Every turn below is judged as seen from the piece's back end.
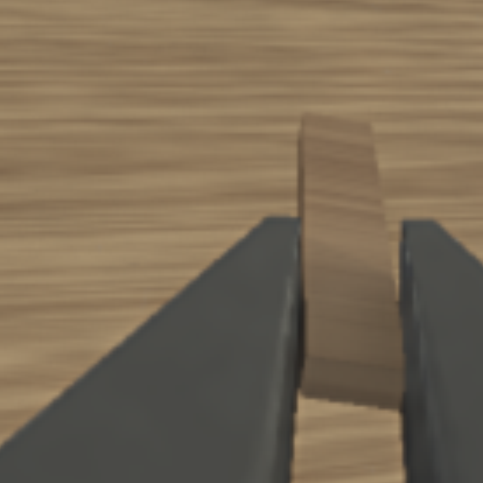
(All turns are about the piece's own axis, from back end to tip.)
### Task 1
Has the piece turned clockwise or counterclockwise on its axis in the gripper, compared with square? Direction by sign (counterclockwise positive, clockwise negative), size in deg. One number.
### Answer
-8.7
